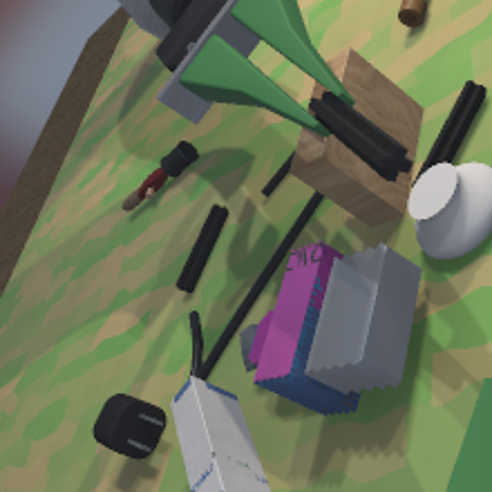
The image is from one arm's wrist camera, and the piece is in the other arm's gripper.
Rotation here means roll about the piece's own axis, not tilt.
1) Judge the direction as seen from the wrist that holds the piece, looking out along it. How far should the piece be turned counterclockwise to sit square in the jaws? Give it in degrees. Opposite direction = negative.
20
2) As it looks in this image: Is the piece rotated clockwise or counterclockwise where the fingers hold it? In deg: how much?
Counterclockwise, 20 deg
